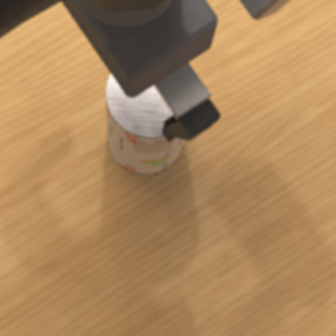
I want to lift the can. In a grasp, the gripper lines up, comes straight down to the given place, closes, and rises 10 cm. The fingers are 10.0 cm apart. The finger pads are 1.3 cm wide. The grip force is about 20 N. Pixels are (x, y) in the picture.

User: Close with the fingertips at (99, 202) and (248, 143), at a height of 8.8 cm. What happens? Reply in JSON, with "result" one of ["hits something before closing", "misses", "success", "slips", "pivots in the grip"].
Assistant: {"result": "misses"}
